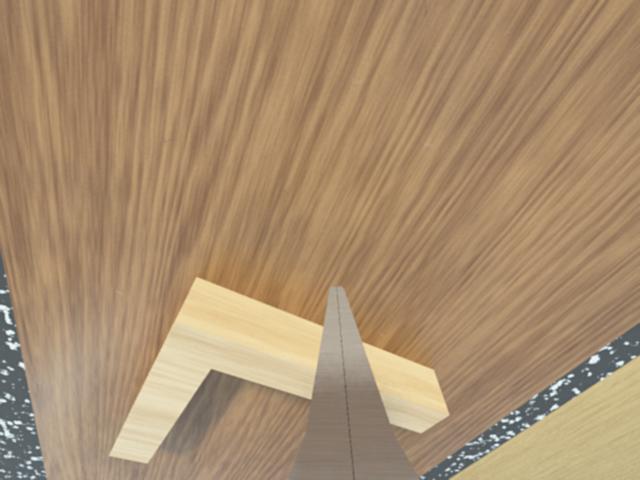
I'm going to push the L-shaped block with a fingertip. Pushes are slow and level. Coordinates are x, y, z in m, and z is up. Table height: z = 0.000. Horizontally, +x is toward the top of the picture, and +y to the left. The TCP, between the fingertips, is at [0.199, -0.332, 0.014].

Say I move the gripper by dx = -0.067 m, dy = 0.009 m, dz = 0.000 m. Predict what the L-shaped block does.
It slides, and turns clockwise by about 20° (seen from above).

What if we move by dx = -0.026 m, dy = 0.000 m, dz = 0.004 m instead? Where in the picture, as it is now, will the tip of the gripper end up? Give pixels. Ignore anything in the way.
[334, 342]
